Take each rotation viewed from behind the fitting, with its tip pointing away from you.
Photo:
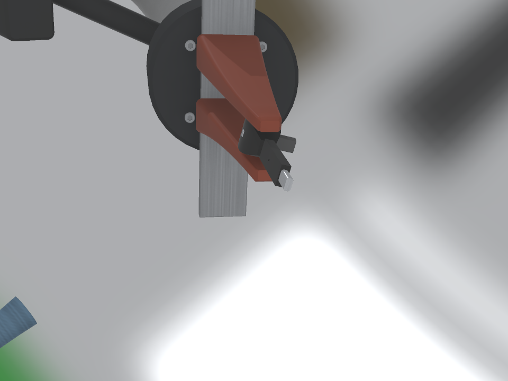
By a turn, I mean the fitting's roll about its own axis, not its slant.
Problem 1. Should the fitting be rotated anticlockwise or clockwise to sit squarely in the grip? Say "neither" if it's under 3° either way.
Clockwise
